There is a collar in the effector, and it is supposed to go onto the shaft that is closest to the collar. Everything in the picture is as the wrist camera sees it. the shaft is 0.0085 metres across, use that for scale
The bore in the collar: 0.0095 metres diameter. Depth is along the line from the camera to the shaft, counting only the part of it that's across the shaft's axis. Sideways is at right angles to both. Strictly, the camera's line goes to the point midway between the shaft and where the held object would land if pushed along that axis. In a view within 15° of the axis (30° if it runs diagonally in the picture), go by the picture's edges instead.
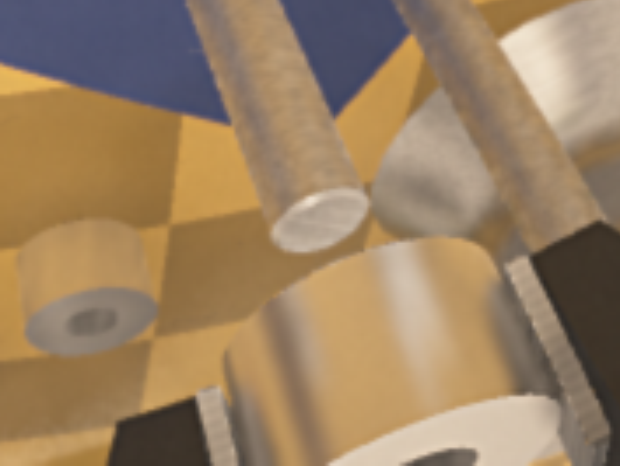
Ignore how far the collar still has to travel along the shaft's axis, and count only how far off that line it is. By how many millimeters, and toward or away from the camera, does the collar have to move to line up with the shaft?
1.4 mm toward the camera.
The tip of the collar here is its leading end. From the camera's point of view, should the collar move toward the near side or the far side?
Toward the near side.
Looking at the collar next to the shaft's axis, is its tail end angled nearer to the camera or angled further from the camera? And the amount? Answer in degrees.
3° nearer
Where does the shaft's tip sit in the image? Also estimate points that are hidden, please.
(322, 225)
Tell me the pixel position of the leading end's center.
(360, 324)
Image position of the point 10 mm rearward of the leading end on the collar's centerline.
(396, 428)
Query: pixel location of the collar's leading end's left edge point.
(225, 378)
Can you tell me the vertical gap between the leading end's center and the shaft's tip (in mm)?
9.5
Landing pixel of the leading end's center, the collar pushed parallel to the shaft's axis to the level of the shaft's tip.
(325, 233)
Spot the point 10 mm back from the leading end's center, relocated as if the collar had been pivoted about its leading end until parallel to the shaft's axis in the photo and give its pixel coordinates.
(398, 430)
